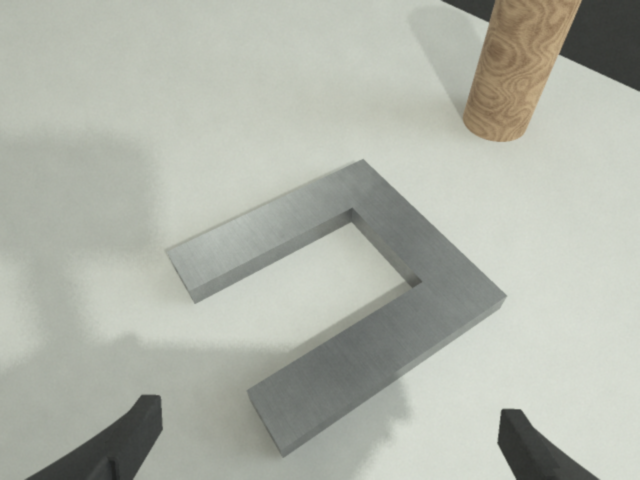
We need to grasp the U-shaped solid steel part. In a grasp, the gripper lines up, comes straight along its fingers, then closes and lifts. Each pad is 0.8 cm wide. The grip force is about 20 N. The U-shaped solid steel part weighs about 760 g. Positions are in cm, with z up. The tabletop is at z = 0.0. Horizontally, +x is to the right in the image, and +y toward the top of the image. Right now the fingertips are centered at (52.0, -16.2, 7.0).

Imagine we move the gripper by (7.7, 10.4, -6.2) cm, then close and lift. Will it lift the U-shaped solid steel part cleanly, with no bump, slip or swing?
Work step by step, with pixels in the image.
Open fingertips: (387, 245) and (567, 250)
Their height above the table: 0.7 cm
Way in: a finger hits the U-shaped solid steel part at (388, 244).
Answer: No

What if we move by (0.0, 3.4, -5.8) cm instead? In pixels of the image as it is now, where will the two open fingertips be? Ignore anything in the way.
(217, 375) and (437, 384)

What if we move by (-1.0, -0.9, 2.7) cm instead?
(73, 411) and (498, 428)
